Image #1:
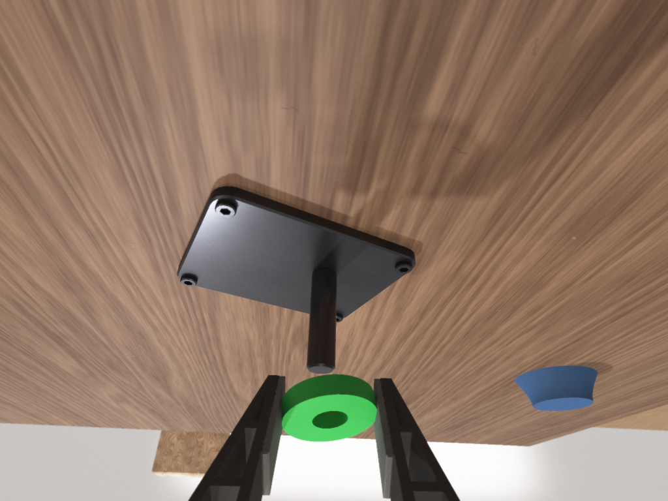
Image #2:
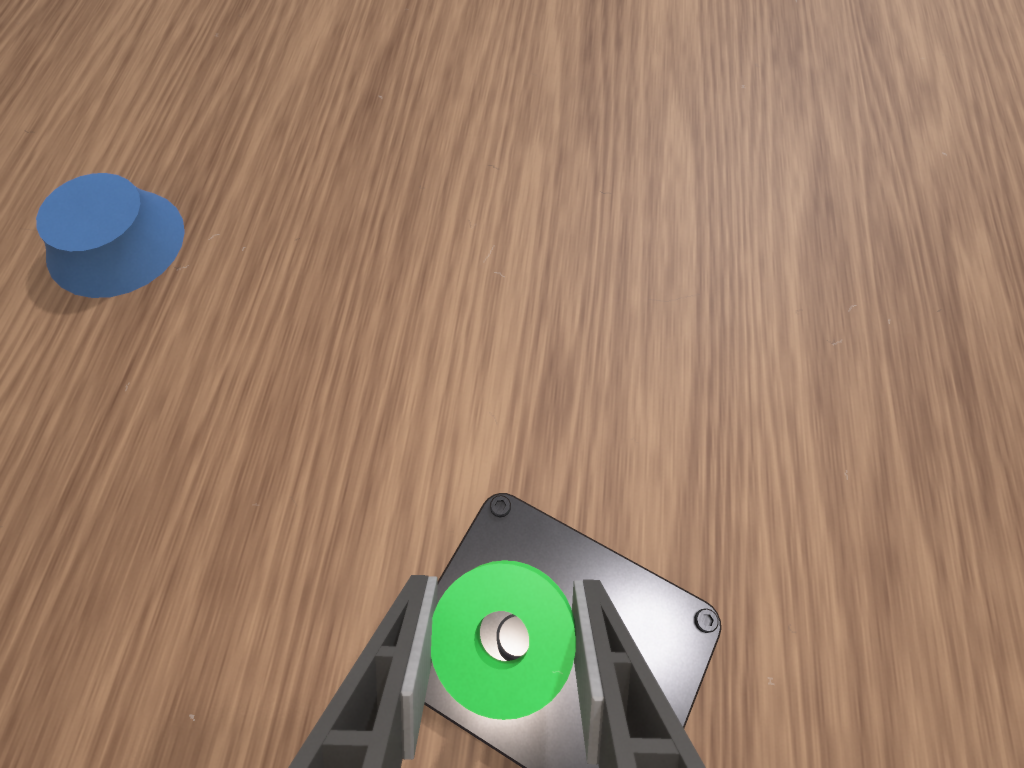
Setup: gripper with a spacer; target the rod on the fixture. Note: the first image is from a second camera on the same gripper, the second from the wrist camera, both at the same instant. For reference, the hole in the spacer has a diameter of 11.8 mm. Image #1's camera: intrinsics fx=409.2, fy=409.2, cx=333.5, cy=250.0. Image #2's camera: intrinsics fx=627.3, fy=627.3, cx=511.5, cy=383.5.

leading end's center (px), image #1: [327, 399]
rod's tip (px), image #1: [320, 370]
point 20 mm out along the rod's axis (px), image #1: [318, 431]
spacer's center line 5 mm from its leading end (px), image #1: [329, 413]
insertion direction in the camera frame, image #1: [0.02, -0.83, 0.56]
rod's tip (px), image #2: [517, 635]
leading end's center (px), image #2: [505, 632]
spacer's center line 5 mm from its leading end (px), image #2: [502, 637]
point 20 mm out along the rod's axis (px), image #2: [519, 629]
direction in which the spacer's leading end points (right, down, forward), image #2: [0.12, 0.18, 0.98]
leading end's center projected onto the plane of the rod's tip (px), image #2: [505, 635]
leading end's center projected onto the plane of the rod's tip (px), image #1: [328, 370]

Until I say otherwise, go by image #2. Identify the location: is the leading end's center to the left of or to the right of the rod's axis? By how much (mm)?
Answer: left, 2.8 mm

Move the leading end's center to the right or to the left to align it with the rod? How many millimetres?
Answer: right, 2.8 mm

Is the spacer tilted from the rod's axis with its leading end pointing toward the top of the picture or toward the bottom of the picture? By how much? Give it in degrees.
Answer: up, 15°

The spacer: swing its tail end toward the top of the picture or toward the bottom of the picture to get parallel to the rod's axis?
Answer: up

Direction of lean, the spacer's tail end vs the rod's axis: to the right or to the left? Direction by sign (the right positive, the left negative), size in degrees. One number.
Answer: -8

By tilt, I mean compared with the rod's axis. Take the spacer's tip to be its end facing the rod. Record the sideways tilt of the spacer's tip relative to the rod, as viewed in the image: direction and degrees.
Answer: Right, 8°
